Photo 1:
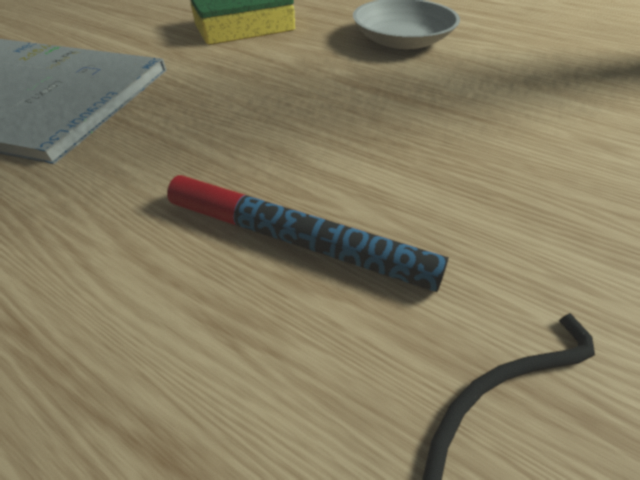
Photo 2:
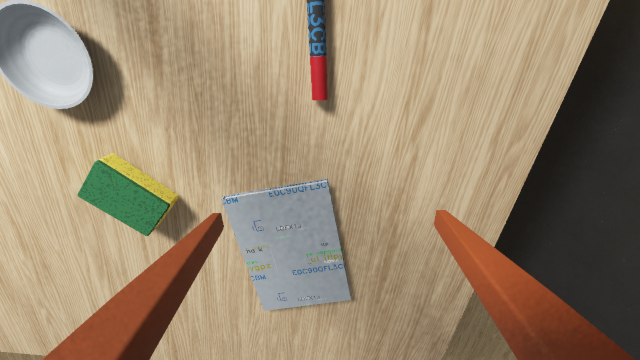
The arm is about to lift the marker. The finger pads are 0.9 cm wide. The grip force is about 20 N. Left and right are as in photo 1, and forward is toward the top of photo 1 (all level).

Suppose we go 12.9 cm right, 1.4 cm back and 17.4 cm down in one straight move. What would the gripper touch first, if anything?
Nothing
